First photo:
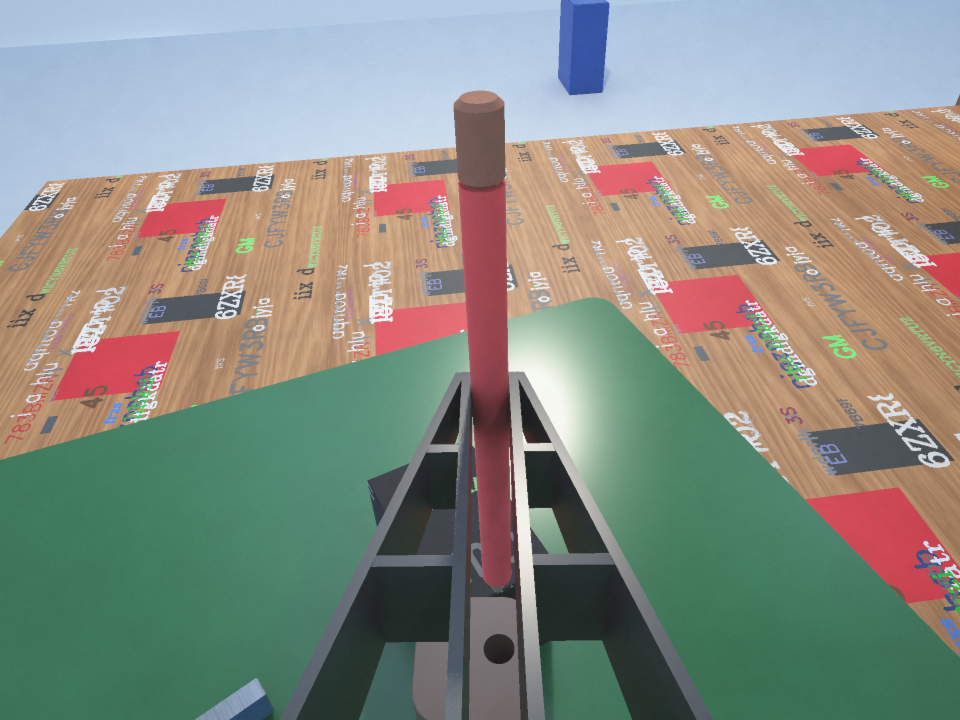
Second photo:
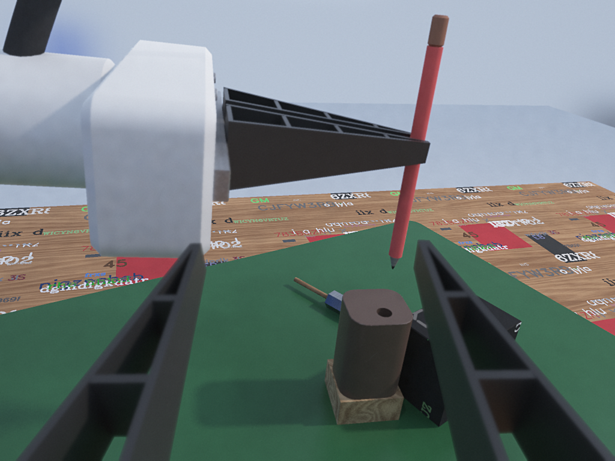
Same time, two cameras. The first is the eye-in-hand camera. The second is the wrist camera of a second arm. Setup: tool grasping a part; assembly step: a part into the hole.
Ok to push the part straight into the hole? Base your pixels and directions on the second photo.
Yes. It's lined up and straight, so guide it straight in.
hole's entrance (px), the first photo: x=499, y=648
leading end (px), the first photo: x=497, y=593
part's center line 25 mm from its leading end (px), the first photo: x=495, y=539
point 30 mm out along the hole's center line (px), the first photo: x=497, y=595
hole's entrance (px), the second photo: x=384, y=312
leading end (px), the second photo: x=392, y=269
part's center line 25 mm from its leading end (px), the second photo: x=400, y=230
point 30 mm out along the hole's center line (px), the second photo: x=392, y=270
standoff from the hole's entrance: 30.8 mm
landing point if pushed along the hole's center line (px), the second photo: x=384, y=312
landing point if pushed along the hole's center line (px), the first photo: x=499, y=648
